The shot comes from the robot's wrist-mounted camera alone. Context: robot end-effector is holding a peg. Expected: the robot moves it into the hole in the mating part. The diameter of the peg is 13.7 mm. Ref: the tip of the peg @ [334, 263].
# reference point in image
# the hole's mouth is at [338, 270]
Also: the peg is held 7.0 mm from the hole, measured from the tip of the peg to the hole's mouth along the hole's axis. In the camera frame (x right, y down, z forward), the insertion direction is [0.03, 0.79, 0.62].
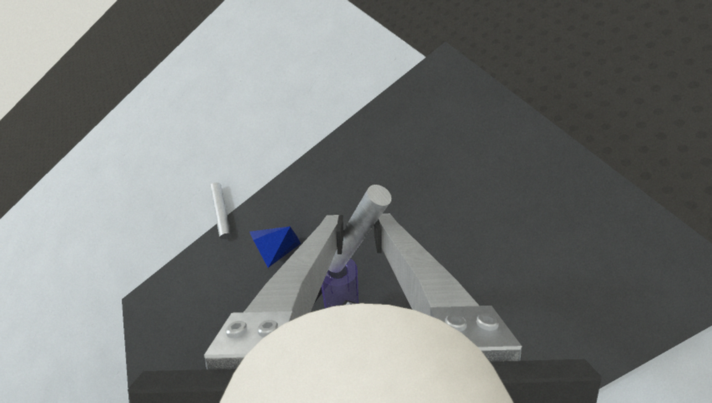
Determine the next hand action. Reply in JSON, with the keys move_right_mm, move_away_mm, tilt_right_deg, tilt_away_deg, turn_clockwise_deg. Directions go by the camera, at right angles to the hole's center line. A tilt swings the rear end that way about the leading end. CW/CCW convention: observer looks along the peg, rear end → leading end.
{"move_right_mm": 2.1, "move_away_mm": -0.3, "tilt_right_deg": -19, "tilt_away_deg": 16, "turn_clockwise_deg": 0}
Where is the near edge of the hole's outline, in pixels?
[339, 277]
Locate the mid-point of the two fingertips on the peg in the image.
[358, 224]
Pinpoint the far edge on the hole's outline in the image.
[337, 262]
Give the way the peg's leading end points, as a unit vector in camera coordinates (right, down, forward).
[-0.34, 0.59, 0.73]
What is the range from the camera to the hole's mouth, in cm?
22.9 cm
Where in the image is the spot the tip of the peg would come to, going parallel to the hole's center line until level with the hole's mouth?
[335, 270]
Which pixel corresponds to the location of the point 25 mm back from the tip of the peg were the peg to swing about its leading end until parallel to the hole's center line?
[332, 239]
